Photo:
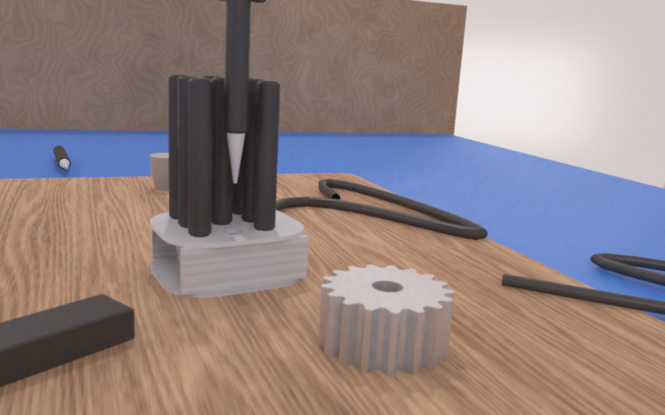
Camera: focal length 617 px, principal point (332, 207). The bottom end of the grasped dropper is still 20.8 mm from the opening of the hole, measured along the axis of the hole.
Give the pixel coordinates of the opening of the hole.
(232, 231)
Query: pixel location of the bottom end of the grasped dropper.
(235, 183)
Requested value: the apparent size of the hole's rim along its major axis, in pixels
19 px
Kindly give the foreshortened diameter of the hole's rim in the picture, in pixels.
5 px
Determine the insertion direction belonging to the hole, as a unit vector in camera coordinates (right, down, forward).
[-0.06, 0.97, 0.24]
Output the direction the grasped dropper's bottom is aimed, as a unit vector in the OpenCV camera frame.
[-0.06, 0.97, 0.24]
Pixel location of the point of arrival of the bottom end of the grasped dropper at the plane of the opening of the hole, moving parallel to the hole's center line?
(234, 233)
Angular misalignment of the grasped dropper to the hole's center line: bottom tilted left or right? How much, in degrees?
0.0°
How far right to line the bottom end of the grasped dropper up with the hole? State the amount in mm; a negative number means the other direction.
0
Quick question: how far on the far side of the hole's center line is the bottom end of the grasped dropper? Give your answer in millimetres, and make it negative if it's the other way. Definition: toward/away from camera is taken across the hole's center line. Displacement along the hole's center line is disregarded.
-2
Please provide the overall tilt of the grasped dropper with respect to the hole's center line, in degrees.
0.0°
